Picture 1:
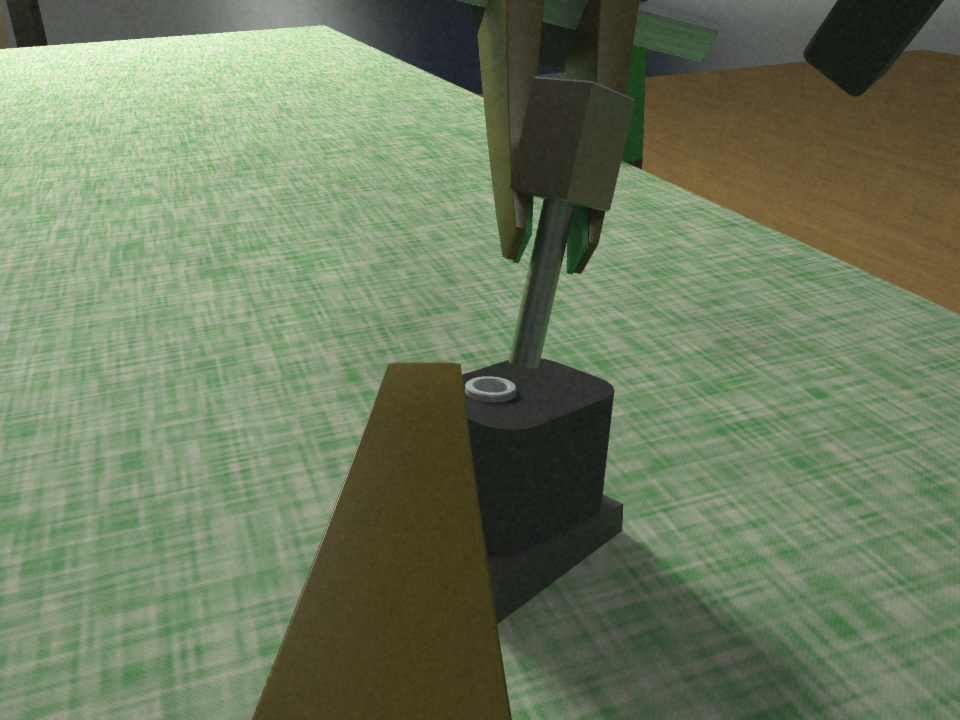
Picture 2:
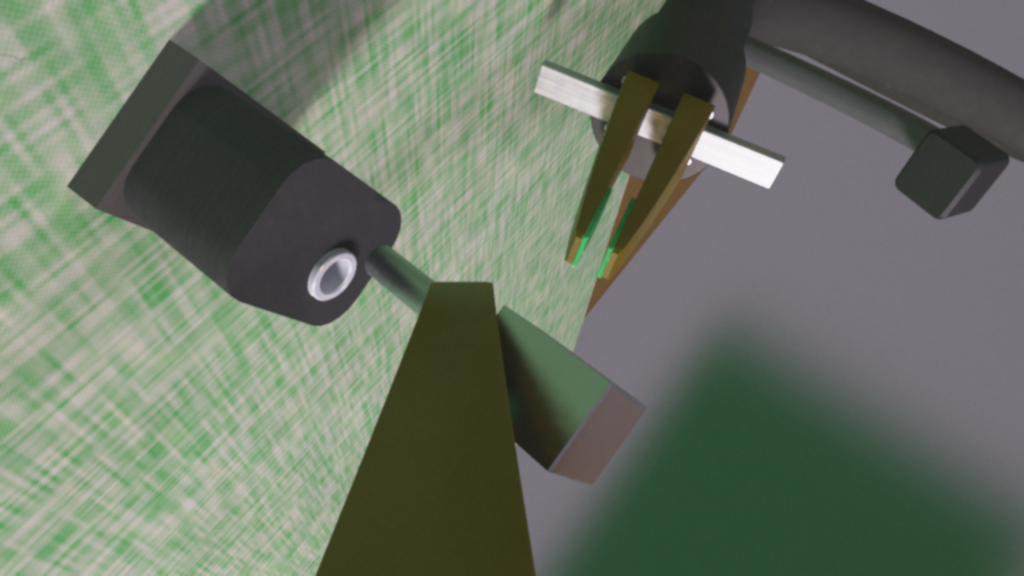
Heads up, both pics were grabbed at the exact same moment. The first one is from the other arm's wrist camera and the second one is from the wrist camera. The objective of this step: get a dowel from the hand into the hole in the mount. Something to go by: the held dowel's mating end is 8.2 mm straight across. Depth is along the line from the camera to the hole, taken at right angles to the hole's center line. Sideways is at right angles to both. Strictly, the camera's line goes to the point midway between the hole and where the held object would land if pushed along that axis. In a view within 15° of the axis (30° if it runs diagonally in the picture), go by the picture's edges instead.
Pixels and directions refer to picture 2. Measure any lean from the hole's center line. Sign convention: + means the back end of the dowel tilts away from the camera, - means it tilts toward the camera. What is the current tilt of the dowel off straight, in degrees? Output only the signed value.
-14
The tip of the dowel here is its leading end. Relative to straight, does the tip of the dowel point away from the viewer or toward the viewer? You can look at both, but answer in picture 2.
away
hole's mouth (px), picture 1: [491, 385]
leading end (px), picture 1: [523, 364]
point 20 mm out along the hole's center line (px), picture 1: [495, 314]
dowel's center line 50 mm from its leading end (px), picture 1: [565, 173]
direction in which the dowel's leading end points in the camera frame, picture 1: [-0.21, 0.97, 0.16]
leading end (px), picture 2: [379, 260]
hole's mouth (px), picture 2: [335, 276]
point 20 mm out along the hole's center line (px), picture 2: [395, 321]
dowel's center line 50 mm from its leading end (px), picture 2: [522, 374]
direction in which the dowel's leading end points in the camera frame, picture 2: [-0.66, -0.47, 0.59]
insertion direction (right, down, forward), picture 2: [-0.77, -0.52, 0.37]
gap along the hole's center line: 8.5 mm
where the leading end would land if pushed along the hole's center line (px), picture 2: [354, 242]
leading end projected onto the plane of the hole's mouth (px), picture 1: [521, 394]
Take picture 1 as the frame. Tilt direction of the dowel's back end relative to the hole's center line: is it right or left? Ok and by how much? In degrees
right, 8°
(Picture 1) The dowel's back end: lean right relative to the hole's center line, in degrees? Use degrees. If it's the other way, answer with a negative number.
8
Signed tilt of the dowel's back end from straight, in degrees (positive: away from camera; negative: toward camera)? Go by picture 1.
+11°
